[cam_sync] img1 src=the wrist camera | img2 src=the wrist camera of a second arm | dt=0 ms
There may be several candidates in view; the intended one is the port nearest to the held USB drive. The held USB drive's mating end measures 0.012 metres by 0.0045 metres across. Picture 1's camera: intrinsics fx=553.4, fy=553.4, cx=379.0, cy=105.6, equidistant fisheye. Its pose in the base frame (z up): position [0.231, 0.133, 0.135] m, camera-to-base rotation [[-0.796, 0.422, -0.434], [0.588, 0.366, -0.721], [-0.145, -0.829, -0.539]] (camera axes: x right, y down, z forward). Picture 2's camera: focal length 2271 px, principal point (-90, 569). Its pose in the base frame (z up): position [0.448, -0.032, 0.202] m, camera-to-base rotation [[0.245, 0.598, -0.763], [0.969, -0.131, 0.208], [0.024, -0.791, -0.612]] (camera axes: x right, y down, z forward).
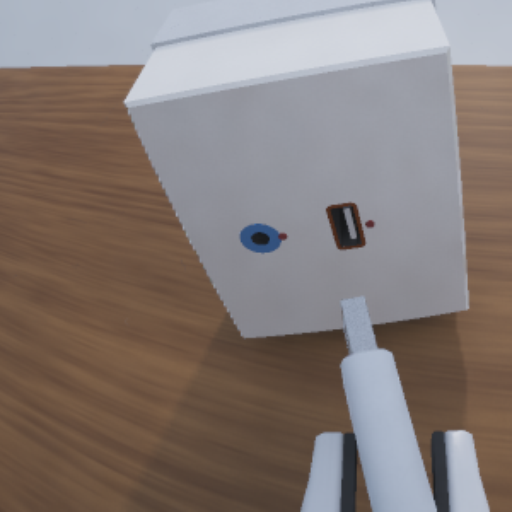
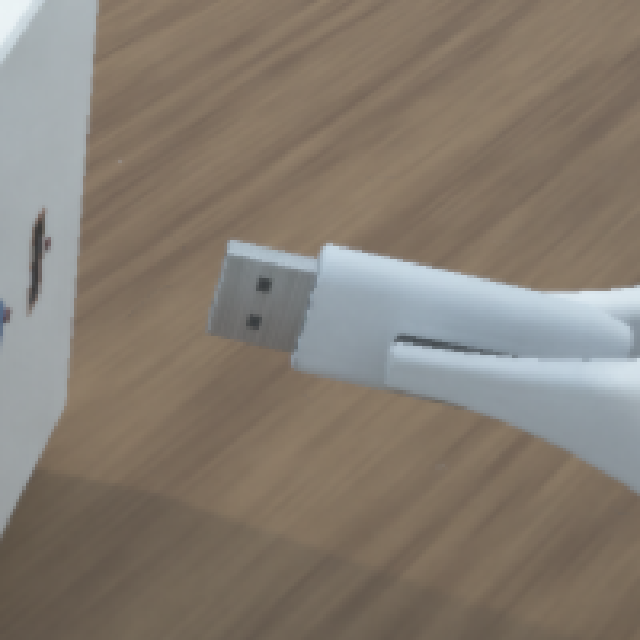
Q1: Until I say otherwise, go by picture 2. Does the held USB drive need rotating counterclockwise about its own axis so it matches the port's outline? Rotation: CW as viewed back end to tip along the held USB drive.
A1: Yes
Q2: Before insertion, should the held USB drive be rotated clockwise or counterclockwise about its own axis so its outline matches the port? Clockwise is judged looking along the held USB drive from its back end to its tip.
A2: Counterclockwise
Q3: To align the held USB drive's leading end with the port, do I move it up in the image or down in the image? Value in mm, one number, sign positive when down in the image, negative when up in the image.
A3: 1.1
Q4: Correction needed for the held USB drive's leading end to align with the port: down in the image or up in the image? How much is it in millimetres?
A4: Down, 1.1 mm
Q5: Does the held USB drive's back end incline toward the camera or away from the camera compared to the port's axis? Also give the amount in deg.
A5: Away, 10 degrees
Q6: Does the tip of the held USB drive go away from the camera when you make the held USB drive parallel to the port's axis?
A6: Yes
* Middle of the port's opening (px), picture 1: (346, 227)
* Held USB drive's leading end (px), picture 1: (353, 313)
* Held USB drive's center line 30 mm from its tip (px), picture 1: (390, 463)
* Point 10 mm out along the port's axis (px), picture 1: (347, 260)
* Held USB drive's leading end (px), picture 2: (217, 286)
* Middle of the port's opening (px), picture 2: (35, 262)
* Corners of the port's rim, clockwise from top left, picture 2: (43, 212), (38, 293), (28, 311), (33, 229)
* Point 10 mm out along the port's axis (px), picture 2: (108, 275)
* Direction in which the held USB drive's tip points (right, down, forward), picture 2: [-0.97, -0.23, 0.05]
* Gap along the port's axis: 24.4 mm
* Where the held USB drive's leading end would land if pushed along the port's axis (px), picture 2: (37, 253)
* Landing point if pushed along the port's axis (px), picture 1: (349, 224)
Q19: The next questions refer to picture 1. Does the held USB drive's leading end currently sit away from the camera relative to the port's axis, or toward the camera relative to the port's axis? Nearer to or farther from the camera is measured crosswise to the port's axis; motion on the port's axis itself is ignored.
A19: Toward
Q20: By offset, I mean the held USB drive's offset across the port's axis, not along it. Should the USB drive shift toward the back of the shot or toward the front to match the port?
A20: Toward the back
